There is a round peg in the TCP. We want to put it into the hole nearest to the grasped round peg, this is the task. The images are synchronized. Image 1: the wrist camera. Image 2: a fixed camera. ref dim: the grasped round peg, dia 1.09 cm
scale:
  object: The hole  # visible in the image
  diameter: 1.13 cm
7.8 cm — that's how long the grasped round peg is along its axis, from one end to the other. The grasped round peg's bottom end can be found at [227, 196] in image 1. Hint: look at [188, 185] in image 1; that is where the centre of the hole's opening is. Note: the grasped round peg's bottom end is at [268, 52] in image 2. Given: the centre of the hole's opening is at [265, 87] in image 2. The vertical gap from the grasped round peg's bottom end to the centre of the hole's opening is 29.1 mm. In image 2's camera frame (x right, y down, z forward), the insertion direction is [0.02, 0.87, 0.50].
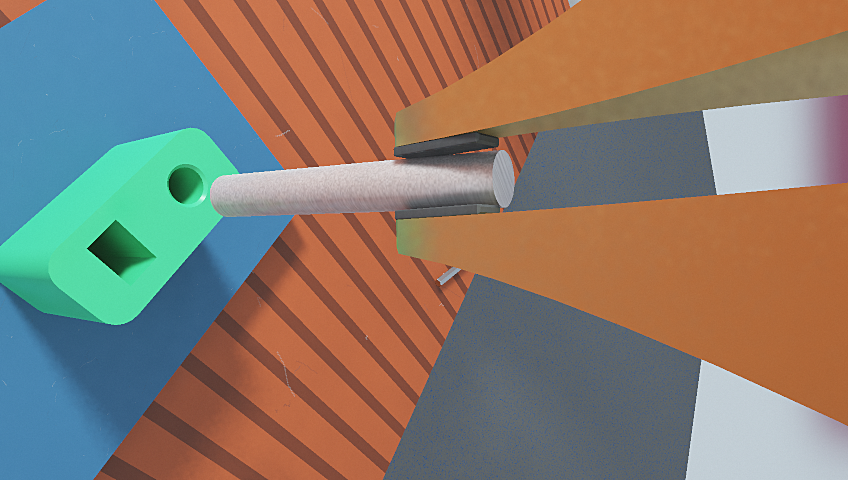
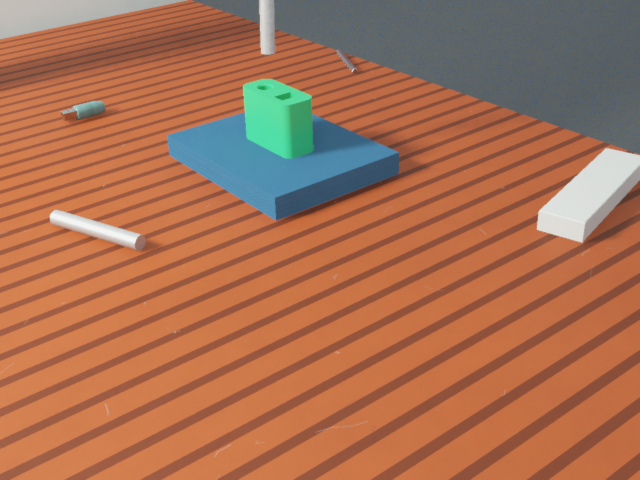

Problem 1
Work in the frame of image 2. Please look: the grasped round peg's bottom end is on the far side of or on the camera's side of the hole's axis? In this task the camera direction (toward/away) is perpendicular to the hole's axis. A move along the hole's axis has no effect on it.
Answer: camera's side

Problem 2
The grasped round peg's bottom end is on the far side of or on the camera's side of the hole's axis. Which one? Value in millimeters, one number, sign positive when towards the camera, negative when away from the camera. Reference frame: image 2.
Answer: 7.1

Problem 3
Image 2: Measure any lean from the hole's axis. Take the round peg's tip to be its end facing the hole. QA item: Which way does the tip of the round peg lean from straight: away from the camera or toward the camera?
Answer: The tip leans 5° toward the camera.

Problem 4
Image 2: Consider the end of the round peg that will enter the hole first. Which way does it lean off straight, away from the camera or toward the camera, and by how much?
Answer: Toward the camera, 5°

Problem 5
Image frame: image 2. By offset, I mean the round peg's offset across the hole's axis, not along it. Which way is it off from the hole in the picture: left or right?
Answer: Right

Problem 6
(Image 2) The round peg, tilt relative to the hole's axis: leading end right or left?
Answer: left

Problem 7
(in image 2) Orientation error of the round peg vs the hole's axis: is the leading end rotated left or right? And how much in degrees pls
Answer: left, 2 degrees
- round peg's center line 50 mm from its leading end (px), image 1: [384, 186]
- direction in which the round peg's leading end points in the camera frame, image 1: [-0.86, 0.00, 0.51]
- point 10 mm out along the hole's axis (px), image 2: [264, 74]
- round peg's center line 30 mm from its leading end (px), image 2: [267, 12]
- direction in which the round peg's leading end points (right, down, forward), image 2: [0.00, 0.91, 0.41]
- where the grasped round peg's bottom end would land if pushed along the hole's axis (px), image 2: [270, 89]
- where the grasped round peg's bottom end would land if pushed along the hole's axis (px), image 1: [168, 202]

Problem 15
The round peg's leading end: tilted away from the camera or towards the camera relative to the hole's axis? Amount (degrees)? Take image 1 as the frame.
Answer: towards, 5 degrees

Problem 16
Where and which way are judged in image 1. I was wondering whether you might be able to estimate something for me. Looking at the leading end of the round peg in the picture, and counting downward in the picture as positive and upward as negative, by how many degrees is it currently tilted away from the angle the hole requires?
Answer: -2°

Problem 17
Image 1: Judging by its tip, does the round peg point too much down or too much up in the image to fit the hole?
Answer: up
